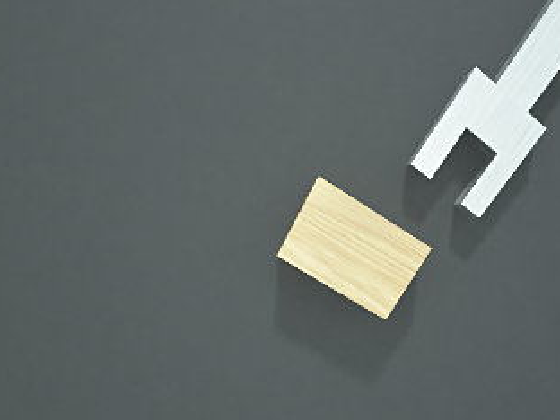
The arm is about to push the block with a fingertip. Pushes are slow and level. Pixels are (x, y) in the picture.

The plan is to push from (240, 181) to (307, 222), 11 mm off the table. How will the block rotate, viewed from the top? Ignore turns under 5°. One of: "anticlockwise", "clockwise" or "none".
none
